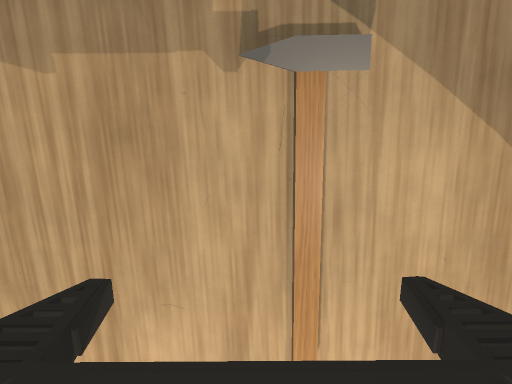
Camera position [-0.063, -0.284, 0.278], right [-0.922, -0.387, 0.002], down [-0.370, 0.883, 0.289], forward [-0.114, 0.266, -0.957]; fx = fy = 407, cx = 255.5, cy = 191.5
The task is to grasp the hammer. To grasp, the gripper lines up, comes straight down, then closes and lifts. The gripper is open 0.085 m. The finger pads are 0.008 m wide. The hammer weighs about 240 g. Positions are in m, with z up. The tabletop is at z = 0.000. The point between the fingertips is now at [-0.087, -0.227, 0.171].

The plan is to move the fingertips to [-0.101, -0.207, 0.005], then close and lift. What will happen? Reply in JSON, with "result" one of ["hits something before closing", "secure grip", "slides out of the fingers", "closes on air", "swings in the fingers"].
{"result": "swings in the fingers"}
